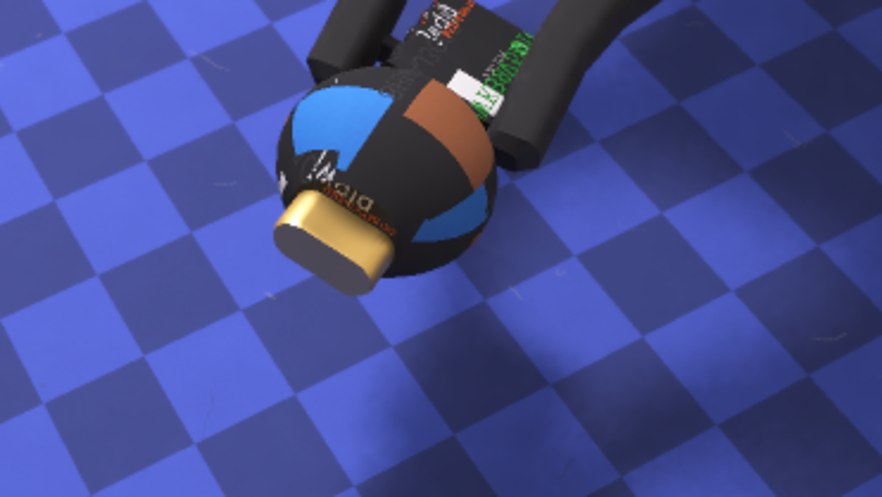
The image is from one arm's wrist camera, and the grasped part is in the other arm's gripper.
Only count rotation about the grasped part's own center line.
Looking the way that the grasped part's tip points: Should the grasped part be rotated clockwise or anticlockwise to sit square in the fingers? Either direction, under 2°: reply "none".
clockwise
